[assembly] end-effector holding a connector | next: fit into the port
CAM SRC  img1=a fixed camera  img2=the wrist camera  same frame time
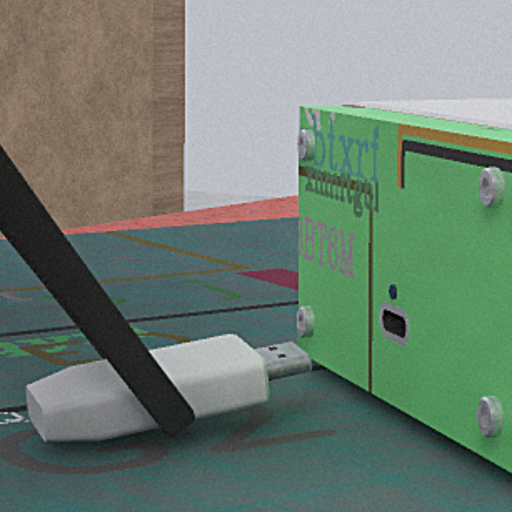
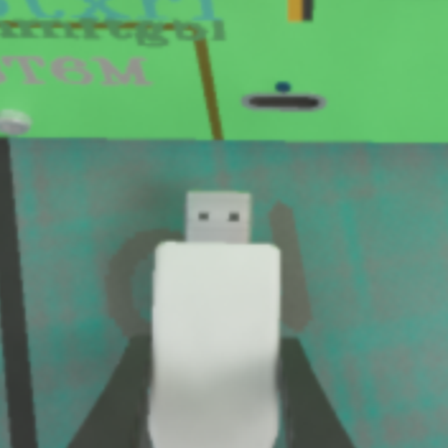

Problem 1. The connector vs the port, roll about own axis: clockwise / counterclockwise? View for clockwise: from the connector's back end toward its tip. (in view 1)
Clockwise

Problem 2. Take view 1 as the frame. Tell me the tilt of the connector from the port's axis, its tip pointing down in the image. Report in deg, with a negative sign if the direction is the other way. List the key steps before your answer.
Tip at (302, 356)
30 mm back along its center line: (75, 404)
If it were straight, that would be at (73, 376)
The difference has a component of 29.0 px down in the image
At about 8.06 px/mm, that's 29.0 / 8.06 = 3.6 mm
Its back end leans asin(3.6 / 30) = 7° that way, so its tip points up in the image
Answer: -7

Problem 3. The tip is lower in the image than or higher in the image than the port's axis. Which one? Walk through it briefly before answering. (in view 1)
Tip at (302, 356), port at (394, 323)
Gap along the axis ≈ 10.0 mm
Pushed straight in, it lands at (372, 350)
Its miss has a component of 24.6 px down in the image
Scale that way ≈ 7.54 px/mm
Offset = 24.6 / 7.54 = 3.3 mm
Answer: Lower

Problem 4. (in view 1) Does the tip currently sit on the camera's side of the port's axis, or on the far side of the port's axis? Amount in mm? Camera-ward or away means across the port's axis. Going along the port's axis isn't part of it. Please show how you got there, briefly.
View 1: tip at (302, 356), port at (394, 323)
View 2: tip at (219, 193), port at (284, 102)
Let g be the gap along the axis, d the offset away from view 1's camera, and s the offset downward in view 1
s ≈ 3.3 mm
In view 1 it looks 12.5 mm out along the axis: 0.93 g + 0.36 d = 12.5
In view 2 it looks -7.7 mm across the axis (right is positive): -0.97 d + 0.23 s = -7.7
Solving: g = 10.1 mm, d = 8.7 mm
Answer: Far side, 8.7 mm

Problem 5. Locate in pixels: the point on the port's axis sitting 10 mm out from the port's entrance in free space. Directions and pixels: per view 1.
(322, 329)

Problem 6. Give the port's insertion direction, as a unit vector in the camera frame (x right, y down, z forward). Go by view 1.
[0.90, 0.00, 0.45]

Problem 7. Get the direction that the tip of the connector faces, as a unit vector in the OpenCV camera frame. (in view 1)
[0.89, -0.12, 0.45]

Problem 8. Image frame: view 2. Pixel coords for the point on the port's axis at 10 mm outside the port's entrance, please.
(282, 177)

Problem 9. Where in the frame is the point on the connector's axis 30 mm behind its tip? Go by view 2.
(213, 439)

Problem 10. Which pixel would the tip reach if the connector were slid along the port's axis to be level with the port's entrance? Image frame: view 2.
(222, 119)
